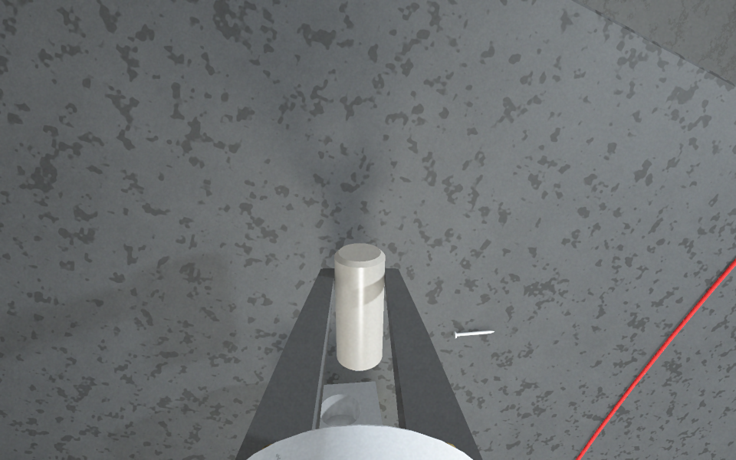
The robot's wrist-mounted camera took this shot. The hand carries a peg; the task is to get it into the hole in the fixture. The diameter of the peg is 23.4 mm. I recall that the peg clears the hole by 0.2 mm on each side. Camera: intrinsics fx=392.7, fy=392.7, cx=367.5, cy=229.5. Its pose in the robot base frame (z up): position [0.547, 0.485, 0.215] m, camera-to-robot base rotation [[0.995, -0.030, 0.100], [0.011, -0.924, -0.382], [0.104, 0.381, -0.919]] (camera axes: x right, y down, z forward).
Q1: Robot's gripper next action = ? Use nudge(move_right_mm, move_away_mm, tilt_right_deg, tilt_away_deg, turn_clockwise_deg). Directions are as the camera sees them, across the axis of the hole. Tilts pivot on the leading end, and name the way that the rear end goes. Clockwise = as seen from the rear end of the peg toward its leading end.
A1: nudge(-10.8, 8.5, 0, 0, 0)
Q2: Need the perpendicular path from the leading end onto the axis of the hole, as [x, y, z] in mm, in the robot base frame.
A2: [-10.4, 0.0, -9.0]
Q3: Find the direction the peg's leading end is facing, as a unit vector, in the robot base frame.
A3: [0.00, -1.00, 0.00]
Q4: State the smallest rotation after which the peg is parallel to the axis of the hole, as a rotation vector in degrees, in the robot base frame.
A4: [0, 0, 0]
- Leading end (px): (359, 357)
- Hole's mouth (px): (340, 410)
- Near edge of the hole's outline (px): (339, 427)
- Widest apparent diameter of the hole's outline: 41 px
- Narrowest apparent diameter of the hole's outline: 33 px
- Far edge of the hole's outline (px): (340, 394)
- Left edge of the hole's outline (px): (319, 410)
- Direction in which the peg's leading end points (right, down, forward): [-0.01, 0.92, 0.38]
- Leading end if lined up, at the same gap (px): (338, 347)
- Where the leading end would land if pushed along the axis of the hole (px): (359, 421)
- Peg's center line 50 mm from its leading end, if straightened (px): (359, 271)
